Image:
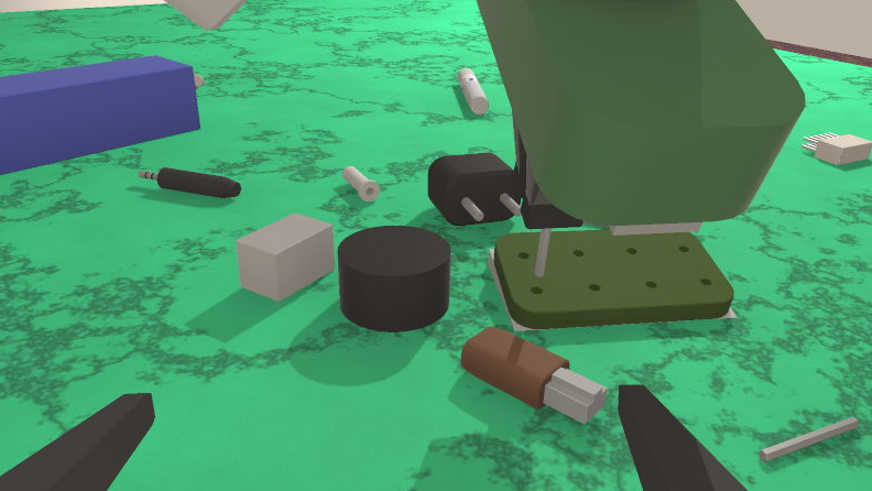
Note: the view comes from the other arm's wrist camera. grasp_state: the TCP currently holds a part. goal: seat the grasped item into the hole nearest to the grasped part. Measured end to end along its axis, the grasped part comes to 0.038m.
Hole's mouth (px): (536, 290)
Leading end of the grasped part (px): (539, 274)
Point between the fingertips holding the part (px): (546, 203)
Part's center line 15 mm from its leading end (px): (544, 240)
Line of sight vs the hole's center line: 52°
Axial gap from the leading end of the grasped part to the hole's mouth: 8.2 mm
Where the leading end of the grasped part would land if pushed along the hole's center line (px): (536, 292)

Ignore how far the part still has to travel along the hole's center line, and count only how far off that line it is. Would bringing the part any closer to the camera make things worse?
Yes

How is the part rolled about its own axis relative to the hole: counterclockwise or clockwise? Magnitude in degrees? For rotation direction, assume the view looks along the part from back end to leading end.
Unclear from this view: somewhere between 32° clockwise and 10° counterclockwise. I'd look again from closer, or from another side.
